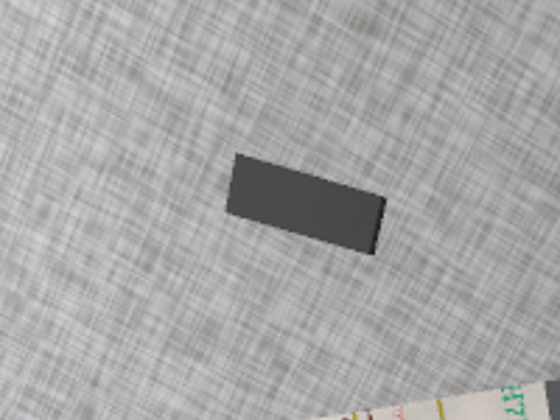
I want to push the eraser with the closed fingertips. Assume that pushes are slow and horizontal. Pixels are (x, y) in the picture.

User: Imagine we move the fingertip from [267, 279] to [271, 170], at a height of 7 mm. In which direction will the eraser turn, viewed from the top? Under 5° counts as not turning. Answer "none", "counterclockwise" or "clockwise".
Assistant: clockwise
